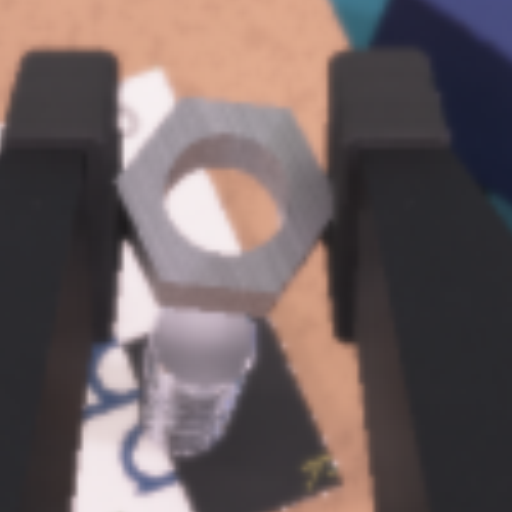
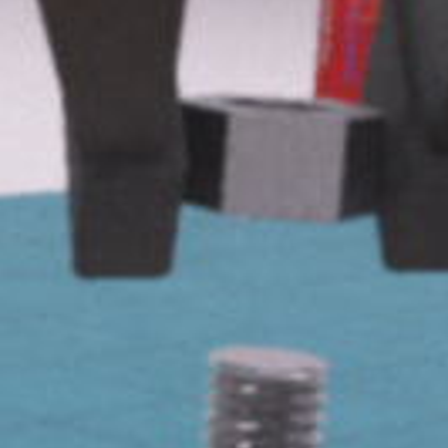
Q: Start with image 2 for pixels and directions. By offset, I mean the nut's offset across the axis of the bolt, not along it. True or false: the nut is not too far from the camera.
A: False
